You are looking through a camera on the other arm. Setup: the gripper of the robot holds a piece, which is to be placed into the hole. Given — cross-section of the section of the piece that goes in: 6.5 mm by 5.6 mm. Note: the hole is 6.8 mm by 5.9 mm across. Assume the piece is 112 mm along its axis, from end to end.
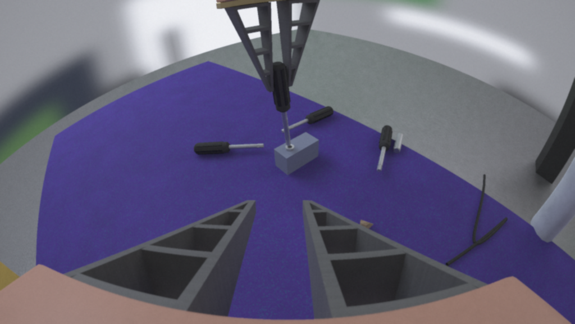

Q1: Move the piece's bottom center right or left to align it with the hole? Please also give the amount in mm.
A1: Right, 1 mm
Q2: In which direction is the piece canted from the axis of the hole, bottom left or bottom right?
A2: Right
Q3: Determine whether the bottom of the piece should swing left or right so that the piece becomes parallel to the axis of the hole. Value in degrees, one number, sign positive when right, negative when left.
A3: -4
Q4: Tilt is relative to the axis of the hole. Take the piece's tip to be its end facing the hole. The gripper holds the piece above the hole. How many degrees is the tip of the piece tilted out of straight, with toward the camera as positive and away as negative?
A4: -2°
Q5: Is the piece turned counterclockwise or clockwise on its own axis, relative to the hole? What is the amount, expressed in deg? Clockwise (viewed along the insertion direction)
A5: Unclear from this view: probably between 76° clockwise and 1° counterclockwise. I'd look again from closer, or from another side.
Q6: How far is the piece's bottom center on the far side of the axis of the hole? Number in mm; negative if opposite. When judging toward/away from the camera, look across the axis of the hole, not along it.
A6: 0
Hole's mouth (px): (289, 146)
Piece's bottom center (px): (288, 144)
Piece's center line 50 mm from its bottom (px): (283, 112)
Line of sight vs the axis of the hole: 52°
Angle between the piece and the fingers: 4°
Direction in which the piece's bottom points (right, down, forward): [0.11, 0.71, 0.70]
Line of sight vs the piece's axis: 51°
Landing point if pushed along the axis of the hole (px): (288, 146)
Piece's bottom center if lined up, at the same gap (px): (289, 144)
